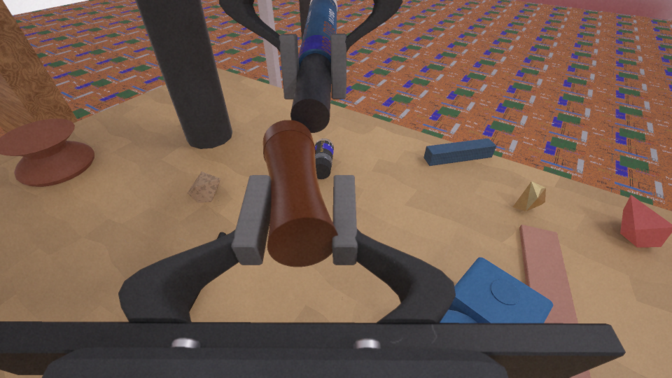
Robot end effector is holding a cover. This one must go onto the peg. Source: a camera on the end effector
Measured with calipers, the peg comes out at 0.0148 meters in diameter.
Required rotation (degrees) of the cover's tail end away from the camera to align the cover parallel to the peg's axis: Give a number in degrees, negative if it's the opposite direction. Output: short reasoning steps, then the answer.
Leading end at [288, 142]
50 mm back along its center line: [302, 234]
If it were straight, that would be at [267, 249]
The difference has a component of 16.1 px closer to the camera
At about 2.13 px/mm, that's 16.1 / 2.13 = 7.6 mm
Its tail end leans asin(7.6 / 50) = 9° that way, so its leading end points farther from the camera
Answer: 9

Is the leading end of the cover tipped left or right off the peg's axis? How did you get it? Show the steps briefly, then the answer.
Leading end at [288, 142]
50 mm back along its center line: [302, 234]
If it were straight, that would be at [267, 249]
The difference has a component of 31.5 px right
At about 3.67 px/mm, that's 31.5 / 3.67 = 8.6 mm
Its tail end leans asin(8.6 / 50) = 10° that way, so its leading end points left
Answer: left

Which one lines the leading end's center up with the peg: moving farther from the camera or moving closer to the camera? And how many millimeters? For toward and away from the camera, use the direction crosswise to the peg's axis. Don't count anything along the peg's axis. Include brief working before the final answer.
Leading end at [288, 142], peg at [310, 116]
Gap along the axis ≈ 3.0 mm
Pushed straight on, it lands at [289, 137]
Its miss has a component of 24.5 px farther from the camera
Scale that way ≈ 2.16 px/mm
Offset = 24.5 / 2.16 = 11.3 mm
Answer: 11.3 mm closer
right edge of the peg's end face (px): [329, 120]
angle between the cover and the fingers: 15°
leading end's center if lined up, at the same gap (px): [309, 121]
